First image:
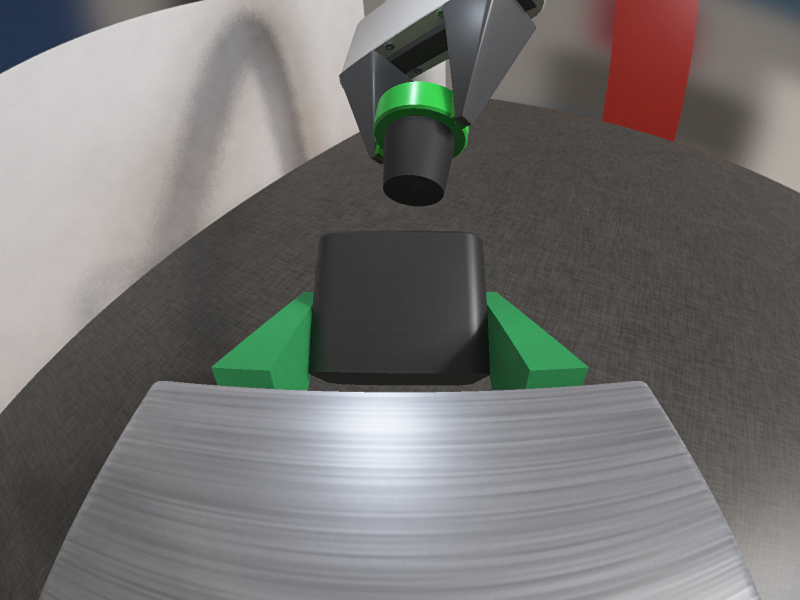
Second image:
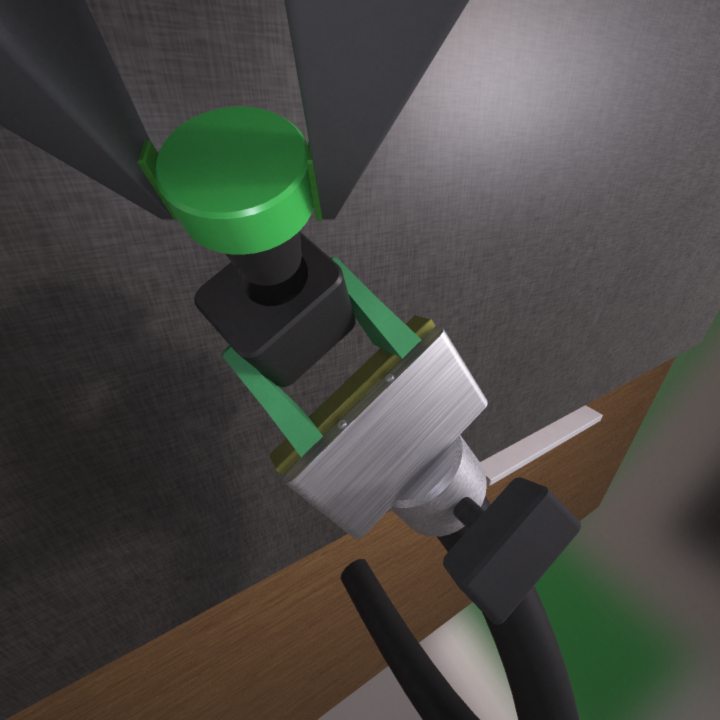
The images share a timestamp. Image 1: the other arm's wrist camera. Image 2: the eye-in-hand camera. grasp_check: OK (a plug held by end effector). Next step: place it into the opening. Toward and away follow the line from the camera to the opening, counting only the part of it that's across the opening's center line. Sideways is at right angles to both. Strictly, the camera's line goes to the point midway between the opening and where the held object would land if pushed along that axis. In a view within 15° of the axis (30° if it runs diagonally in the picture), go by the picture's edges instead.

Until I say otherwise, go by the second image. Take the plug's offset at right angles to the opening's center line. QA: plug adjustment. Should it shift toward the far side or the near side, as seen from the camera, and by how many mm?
Far side, 9.5 mm

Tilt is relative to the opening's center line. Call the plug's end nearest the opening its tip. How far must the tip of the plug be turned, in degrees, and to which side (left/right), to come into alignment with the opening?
7 degrees, right

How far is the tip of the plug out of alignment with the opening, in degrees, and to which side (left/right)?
7 degrees, left

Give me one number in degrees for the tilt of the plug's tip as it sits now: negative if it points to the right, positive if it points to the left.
+7°

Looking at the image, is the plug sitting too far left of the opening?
No

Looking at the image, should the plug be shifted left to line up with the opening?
Yes

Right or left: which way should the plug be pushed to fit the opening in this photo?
It should be pushed to the left.
